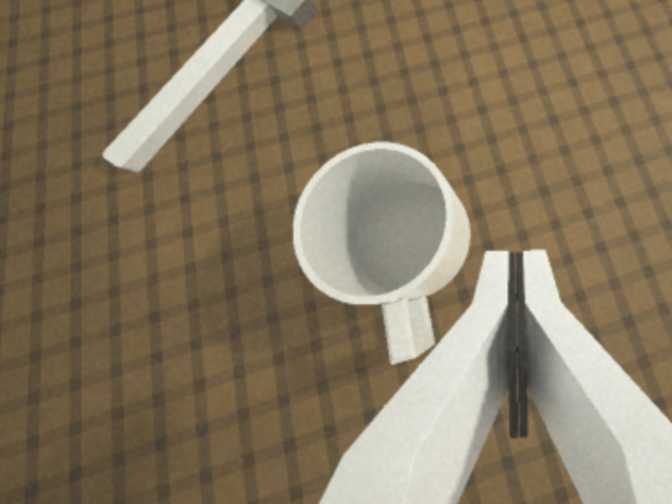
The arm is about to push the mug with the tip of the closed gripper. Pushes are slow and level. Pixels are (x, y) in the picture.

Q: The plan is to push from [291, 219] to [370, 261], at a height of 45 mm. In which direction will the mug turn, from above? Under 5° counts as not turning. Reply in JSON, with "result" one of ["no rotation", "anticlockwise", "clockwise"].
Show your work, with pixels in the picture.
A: In the picture, it goes mostly right.
The center of mass is at [400, 240].
The push's line passes below the center of mass.
Pushing right, below the center of mass, turns it counterclockwise.
Answer: {"result": "anticlockwise"}
